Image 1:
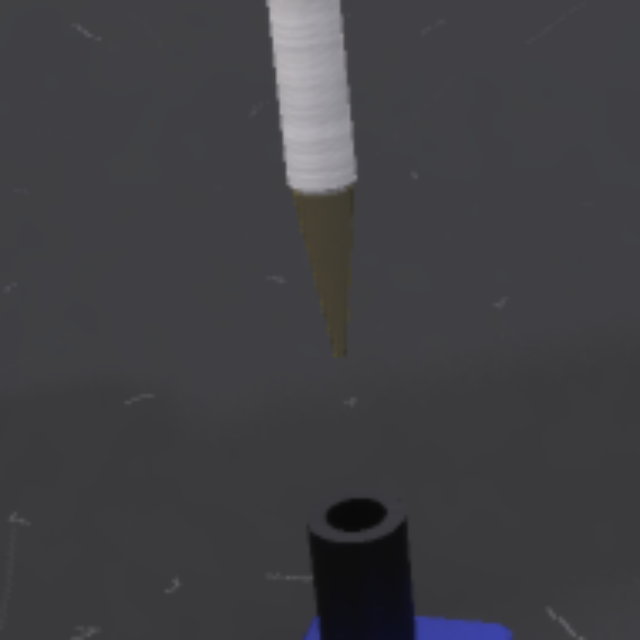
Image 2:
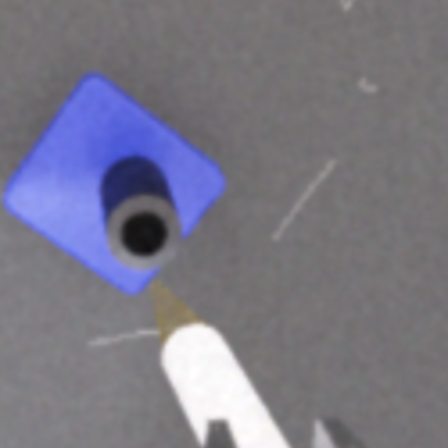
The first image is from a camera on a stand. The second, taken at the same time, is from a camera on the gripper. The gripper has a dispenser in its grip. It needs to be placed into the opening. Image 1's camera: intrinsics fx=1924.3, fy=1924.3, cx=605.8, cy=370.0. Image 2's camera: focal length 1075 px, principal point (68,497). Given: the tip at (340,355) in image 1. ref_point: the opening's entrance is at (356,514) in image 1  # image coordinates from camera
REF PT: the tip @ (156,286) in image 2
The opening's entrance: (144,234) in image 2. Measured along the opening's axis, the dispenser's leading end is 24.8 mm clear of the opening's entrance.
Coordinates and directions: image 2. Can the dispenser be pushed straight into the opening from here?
No. Tilt the dispenser's back end 6.8° left and 4.1° to the near side, pivoting on its tip. Then push it straight in.
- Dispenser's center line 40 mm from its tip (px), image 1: (309,50)
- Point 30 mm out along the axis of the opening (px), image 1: (336,319)
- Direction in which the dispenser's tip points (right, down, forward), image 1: [0.05, 0.93, 0.36]
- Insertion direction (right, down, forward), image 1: [0.02, 0.87, 0.49]
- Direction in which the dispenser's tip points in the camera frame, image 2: [-0.15, -0.56, 0.82]
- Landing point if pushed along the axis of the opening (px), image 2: (143,234)
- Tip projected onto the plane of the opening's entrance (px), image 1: (356,514)
